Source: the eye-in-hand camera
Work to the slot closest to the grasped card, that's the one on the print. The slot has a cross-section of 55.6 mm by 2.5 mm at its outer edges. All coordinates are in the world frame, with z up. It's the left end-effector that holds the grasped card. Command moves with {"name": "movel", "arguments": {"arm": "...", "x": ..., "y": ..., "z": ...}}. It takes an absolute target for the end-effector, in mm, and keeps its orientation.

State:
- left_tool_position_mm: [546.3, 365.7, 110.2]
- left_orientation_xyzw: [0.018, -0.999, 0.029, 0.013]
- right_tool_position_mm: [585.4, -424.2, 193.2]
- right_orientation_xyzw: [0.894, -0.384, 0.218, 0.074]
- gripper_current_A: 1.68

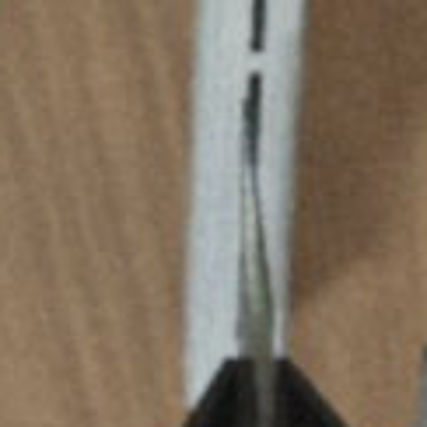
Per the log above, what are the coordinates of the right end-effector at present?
[585.4, -424.2, 193.2]

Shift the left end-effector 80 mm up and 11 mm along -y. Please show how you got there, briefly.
Now at [546.3, 365.7, 110.2]
Move by [0.0, -11.0, 80.0]
x: 546.3 + 0.0 = 546.3
y: 365.7 - 11.0 = 354.7
z: 110.2 + 80.0 = 190.2
So: {"name": "movel", "arguments": {"arm": "left", "x": 546.3, "y": 354.7, "z": 190.2}}
